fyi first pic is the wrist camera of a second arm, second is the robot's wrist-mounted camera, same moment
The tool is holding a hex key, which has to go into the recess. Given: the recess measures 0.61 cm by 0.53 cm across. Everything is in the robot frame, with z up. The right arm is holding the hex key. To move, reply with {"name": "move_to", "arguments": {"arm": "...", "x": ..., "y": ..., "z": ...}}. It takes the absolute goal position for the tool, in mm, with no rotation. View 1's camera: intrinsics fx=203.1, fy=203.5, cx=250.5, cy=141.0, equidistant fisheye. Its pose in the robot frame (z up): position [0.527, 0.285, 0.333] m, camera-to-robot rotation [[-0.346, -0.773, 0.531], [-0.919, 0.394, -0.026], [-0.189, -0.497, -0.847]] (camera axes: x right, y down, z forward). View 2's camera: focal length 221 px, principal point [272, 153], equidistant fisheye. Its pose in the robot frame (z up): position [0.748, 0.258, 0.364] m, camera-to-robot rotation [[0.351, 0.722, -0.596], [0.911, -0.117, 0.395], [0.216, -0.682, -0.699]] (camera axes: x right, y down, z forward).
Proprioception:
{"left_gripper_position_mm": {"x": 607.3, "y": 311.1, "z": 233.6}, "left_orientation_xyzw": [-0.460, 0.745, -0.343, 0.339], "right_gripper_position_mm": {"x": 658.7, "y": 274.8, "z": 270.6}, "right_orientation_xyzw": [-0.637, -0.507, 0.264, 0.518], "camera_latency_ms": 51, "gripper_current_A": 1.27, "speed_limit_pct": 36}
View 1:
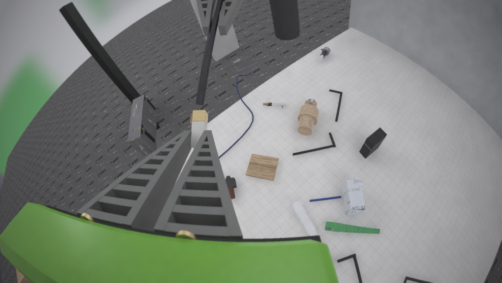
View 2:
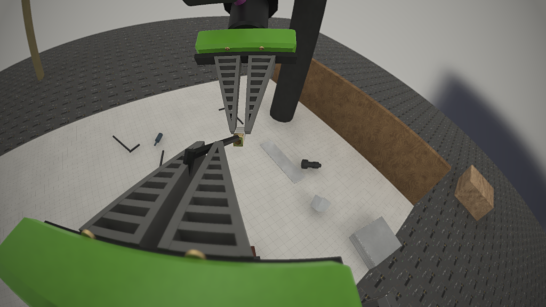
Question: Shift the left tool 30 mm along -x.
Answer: {"name": "move_to", "arguments": {"arm": "left", "x": 577.3, "y": 311.1, "z": 233.6}}
